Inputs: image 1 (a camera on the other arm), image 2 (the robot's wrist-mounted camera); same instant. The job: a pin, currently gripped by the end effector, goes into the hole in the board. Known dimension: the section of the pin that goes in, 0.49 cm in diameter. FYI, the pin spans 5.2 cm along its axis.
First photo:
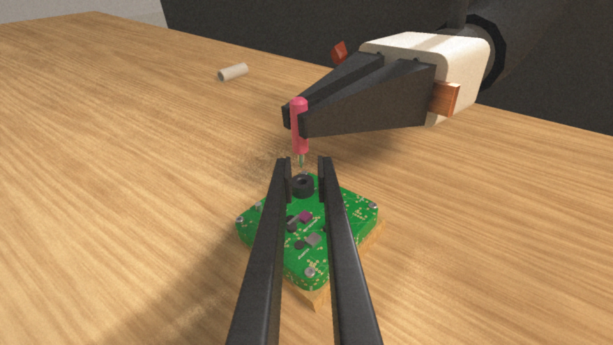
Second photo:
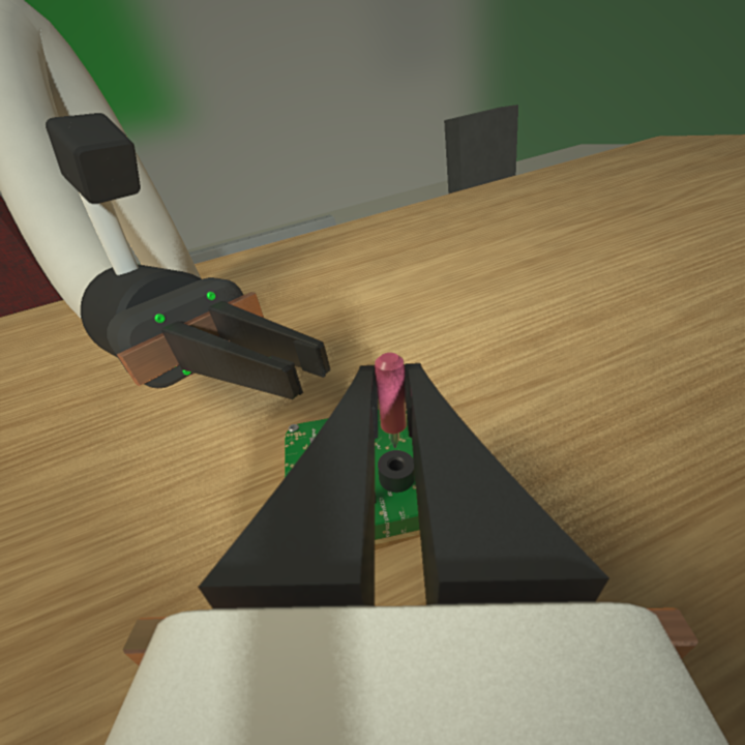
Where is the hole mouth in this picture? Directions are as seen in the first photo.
[301, 180]

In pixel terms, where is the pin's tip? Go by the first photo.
[301, 168]

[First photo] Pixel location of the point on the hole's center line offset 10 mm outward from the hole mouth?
[300, 170]

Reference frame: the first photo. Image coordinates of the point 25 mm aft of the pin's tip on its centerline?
[300, 137]

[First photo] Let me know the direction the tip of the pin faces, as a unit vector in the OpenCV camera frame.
[0.02, 0.82, 0.58]

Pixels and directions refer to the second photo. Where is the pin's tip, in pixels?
[395, 448]

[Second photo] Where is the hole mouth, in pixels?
[396, 463]

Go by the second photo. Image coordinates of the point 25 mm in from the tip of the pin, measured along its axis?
[392, 409]

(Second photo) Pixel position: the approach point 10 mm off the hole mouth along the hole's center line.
[395, 449]

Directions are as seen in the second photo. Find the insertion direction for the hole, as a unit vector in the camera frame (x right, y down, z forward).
[0.06, 0.83, 0.56]

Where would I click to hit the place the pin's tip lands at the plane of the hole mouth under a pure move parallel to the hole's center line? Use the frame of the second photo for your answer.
[395, 464]

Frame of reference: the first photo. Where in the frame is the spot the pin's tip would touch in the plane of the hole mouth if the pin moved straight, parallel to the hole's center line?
[302, 180]

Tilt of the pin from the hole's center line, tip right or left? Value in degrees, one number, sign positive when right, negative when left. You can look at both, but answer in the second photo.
+1
